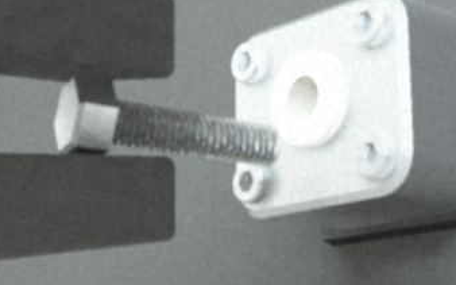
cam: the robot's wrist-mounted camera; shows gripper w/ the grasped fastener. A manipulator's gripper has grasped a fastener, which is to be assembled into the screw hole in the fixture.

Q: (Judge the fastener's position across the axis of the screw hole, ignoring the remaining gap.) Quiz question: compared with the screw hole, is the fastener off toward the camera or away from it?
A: Toward it
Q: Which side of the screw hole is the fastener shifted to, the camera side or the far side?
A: The camera side, 9.4 mm.
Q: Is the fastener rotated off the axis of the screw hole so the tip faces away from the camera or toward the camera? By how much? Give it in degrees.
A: toward, 15 degrees
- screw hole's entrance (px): [302, 97]
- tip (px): [272, 146]
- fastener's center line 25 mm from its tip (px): [97, 119]
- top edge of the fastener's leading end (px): [275, 125]
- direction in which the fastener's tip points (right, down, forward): [0.87, 0.12, 0.47]
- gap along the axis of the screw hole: 12.5 mm
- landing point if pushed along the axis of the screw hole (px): [335, 158]
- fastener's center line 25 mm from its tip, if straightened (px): [121, 119]
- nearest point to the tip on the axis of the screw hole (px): [239, 83]
